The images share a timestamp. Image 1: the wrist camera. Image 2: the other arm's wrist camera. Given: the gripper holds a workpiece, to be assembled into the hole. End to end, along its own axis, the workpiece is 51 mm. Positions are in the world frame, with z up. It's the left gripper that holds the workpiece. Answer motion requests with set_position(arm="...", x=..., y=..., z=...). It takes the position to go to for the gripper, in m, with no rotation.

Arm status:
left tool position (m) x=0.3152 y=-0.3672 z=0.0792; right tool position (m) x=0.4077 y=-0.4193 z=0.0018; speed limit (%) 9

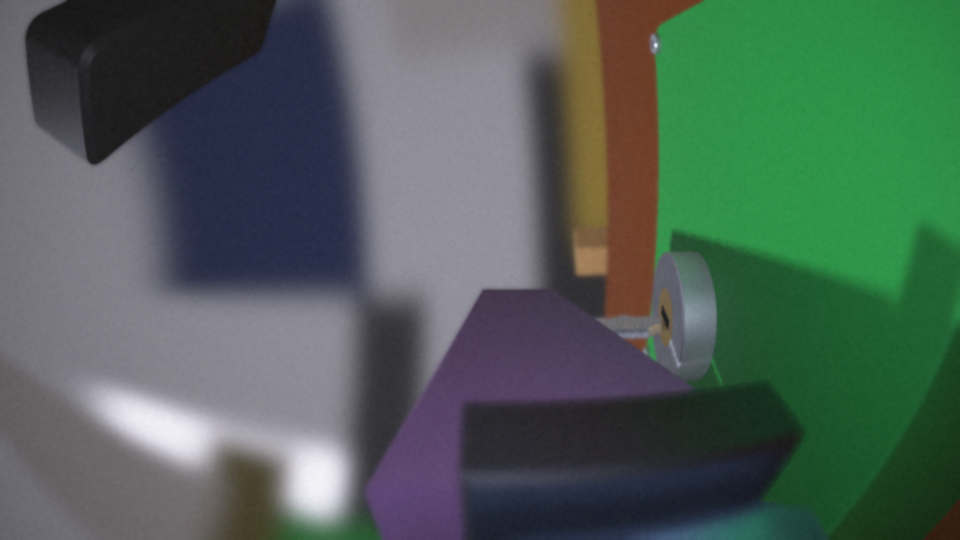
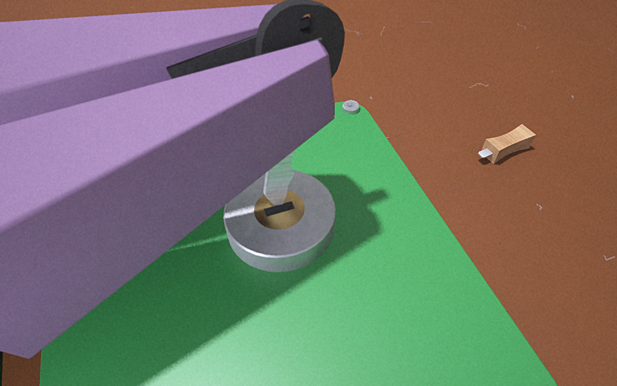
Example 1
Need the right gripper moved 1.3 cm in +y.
set_position(arm="right", x=0.4077, y=-0.4063, z=0.0018)
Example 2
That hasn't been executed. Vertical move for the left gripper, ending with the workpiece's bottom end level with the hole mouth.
set_position(arm="left", x=0.3152, y=-0.3672, z=0.0786)
